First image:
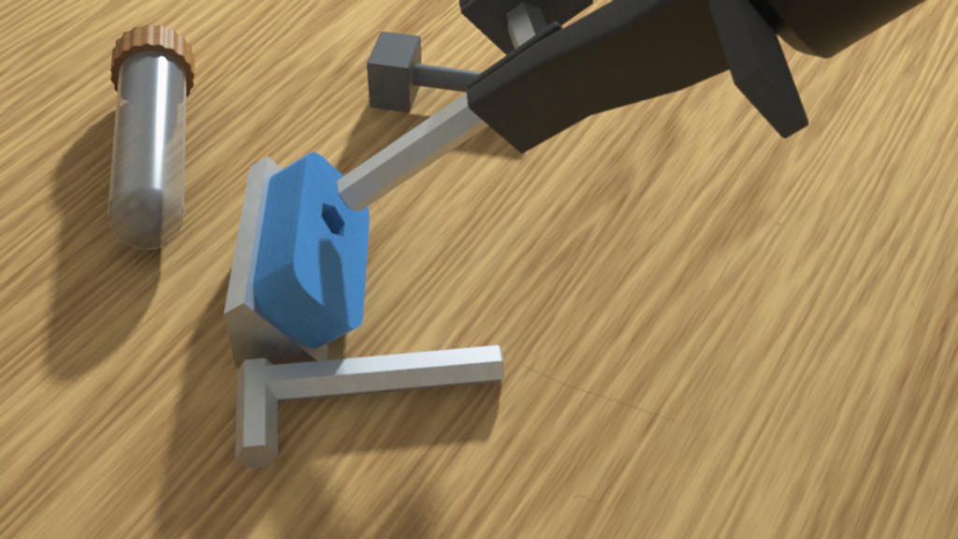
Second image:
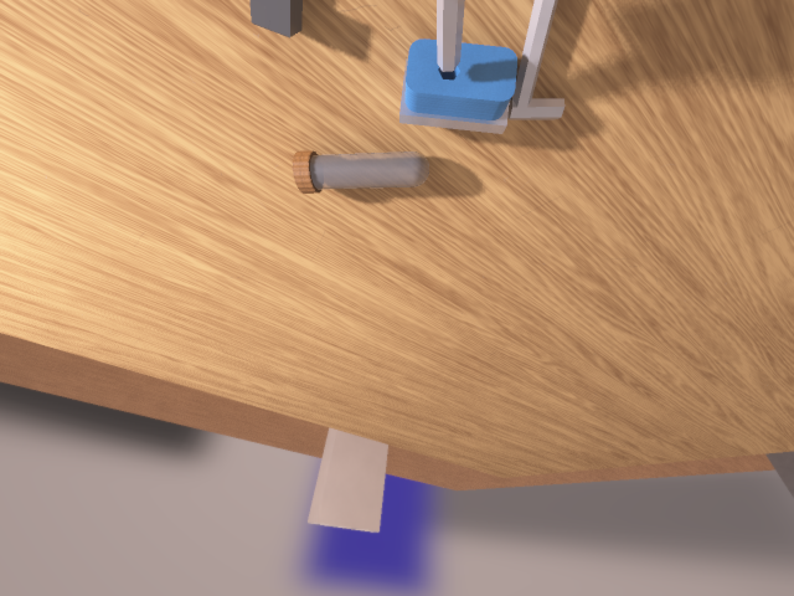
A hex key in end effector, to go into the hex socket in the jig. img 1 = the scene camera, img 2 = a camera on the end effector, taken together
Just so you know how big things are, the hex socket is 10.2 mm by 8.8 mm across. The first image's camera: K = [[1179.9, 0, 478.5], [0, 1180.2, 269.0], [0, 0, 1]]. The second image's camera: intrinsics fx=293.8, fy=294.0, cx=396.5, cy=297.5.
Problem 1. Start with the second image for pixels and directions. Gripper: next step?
Swing the hex key's back end 8.2 degrees right, pivoting on its tip. Roll it 3.8 degrees clockwise, as seen from its back end. Move the hex key 0.0008 m right and 0.0033 m away from the camera. Then slide it straight in.
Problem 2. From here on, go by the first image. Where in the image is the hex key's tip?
(346, 197)
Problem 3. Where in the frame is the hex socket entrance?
(333, 219)
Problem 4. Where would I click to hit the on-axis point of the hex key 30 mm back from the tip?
(440, 134)
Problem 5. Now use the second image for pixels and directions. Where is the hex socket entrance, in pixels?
(449, 70)
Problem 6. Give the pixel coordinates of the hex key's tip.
(448, 63)
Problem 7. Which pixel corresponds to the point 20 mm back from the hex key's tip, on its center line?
(450, 15)
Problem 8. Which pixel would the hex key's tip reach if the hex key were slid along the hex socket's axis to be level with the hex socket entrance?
(445, 76)
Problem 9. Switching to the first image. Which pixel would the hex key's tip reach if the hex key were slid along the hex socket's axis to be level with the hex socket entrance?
(325, 209)
